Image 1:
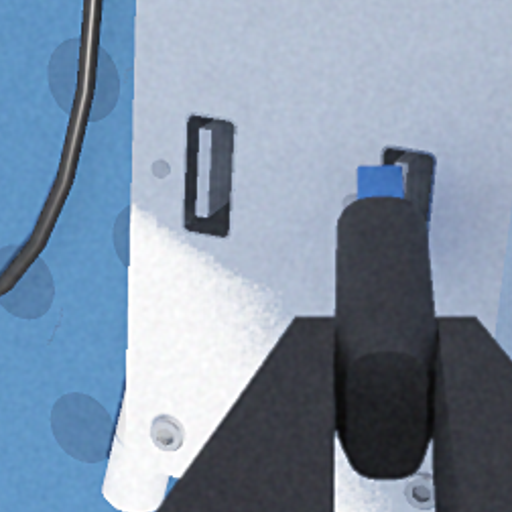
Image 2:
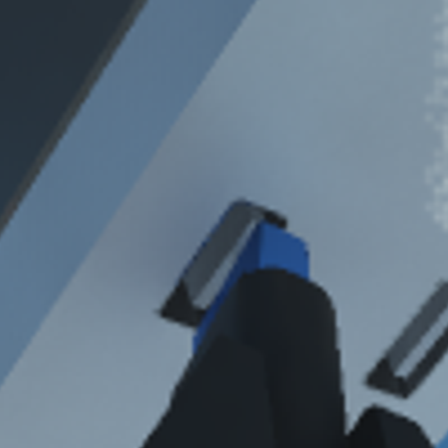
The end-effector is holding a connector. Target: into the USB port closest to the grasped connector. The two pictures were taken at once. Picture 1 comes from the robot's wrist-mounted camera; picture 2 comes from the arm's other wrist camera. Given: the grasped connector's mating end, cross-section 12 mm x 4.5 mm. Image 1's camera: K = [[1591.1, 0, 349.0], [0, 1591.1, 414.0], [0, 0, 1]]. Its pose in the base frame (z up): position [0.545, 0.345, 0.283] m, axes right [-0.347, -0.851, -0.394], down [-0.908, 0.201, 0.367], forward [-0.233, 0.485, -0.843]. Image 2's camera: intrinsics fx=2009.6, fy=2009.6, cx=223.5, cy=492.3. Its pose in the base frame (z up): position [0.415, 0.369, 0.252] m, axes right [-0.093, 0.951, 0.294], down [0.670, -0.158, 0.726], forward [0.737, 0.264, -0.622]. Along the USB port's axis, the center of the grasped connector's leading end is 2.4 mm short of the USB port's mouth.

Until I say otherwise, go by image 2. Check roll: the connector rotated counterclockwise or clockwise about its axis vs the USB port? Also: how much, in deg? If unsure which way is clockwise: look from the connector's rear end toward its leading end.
counterclockwise, 4°
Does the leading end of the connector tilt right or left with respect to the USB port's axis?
right
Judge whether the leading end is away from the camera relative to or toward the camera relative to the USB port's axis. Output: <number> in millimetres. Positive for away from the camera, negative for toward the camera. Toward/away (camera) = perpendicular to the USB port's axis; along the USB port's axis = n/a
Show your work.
Image 2: leading end at (249, 289), USB port at (222, 268)
Image 1: leading end at (379, 219), USB port at (403, 211)
Let g be the gap along the axis, d the offset away from image 2's camera, and s the offset to the right in image 2
s ≈ 1.6 mm
In image 2 it looks 2.4 mm out along the axis: 0.66 g + 0.75 d - 0.01 s = 2.4
In image 1 it looks -1.2 mm across the axis (right is positive): -0.99 d - 0.11 s = -1.2
Solving: g = 2.5 mm, d = 1.0 mm
Answer: 1.0
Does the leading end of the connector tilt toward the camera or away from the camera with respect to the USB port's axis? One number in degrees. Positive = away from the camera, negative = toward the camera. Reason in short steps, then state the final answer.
Leading end at (249, 289)
10 mm back along its center line: (251, 346)
If it were straight, that would be at (278, 371)
The difference has a component of 27.5 px toward the camera
At about 9.25 px/mm, that's 27.5 / 9.25 = 3.0 mm
Its rear end leans asin(3.0 / 10) = 17° that way, so its leading end points away from the camera
Answer: 17
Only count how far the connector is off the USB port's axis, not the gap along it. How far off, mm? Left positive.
-1.6 mm
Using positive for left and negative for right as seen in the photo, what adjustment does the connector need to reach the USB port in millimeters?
+1.6 mm
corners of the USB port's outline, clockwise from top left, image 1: (384, 147), (434, 155), (421, 274), (373, 265)
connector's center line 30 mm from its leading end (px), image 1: (384, 366)
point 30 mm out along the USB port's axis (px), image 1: (307, 308)
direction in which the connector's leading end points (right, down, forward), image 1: [0.00, -0.52, 0.85]
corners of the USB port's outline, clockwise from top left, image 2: (236, 200), (290, 220), (208, 332), (155, 315)
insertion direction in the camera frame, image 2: [-0.21, -0.71, 0.68]
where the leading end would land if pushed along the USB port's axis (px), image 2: (243, 271)
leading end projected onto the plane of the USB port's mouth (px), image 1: (385, 212)
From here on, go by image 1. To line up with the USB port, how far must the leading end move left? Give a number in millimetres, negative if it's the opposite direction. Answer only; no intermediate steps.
-1.8
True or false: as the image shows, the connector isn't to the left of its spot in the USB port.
False
